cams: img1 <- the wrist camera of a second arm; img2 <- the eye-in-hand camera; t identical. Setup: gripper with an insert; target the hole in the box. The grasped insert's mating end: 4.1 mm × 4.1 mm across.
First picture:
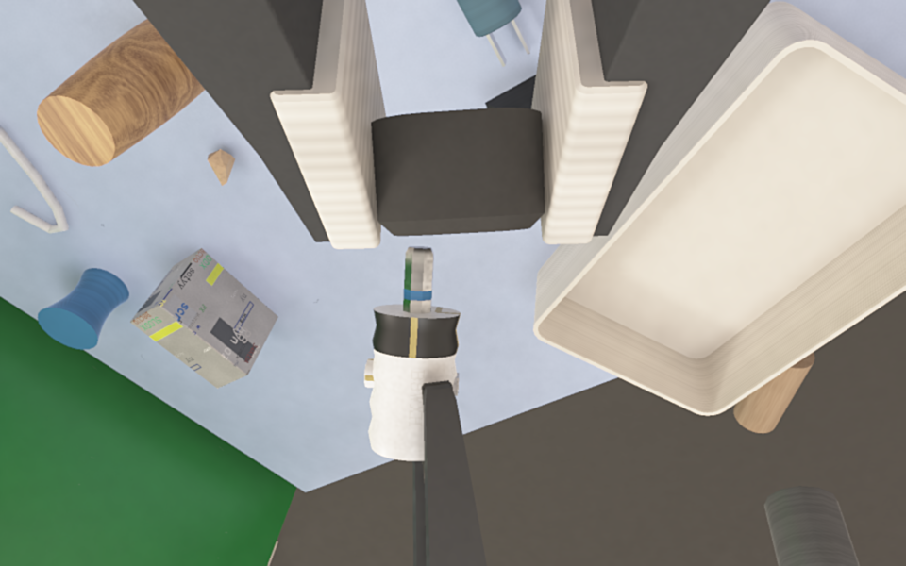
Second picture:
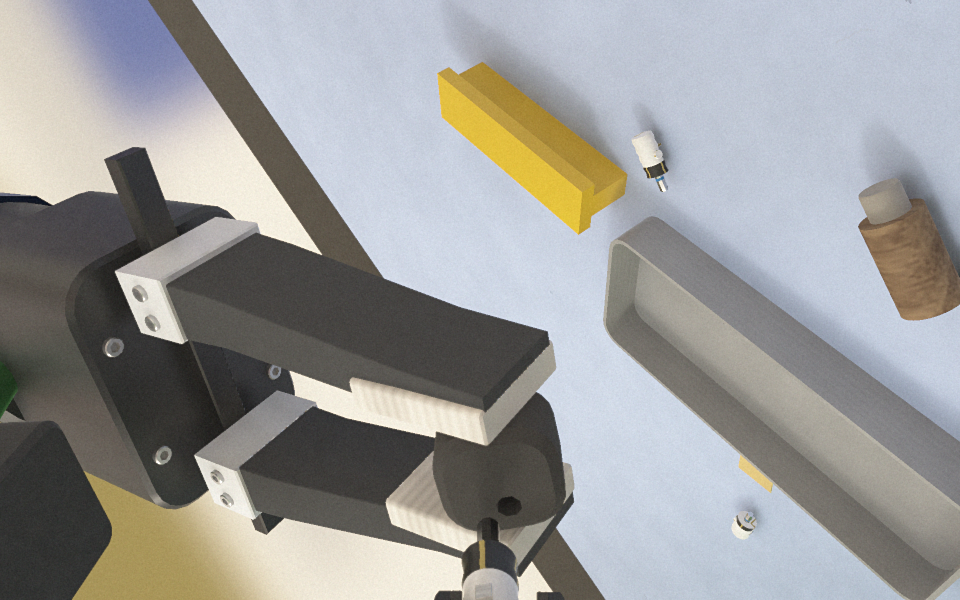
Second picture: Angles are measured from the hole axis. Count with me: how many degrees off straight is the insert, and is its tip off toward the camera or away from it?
6 degrees, toward the camera.

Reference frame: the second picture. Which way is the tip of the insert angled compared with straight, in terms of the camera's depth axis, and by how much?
Toward the camera, 6°
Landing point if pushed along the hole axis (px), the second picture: (488, 516)
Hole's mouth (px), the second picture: (509, 506)
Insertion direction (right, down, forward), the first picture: [-0.05, -0.99, -0.13]

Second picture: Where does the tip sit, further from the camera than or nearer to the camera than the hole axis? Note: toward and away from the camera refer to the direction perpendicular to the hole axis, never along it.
Further

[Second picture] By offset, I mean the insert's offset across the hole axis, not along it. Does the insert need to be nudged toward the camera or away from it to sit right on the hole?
Toward it
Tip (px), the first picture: (420, 247)
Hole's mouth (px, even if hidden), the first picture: (433, 231)
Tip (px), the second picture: (488, 523)
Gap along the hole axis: 2.0 mm
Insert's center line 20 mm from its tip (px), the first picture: (413, 377)
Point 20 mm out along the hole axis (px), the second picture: (511, 585)
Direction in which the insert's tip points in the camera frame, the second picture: [-0.03, -0.54, 0.84]
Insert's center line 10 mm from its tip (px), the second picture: (489, 565)

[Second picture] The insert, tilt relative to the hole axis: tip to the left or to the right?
Left
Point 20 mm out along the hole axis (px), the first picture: (440, 357)
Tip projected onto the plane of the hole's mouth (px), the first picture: (419, 233)

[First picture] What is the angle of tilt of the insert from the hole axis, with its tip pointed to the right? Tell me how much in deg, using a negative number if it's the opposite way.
6

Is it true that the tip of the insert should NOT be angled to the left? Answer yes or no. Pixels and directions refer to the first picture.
no

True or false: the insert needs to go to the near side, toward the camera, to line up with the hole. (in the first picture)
False

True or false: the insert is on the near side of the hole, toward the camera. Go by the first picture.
True
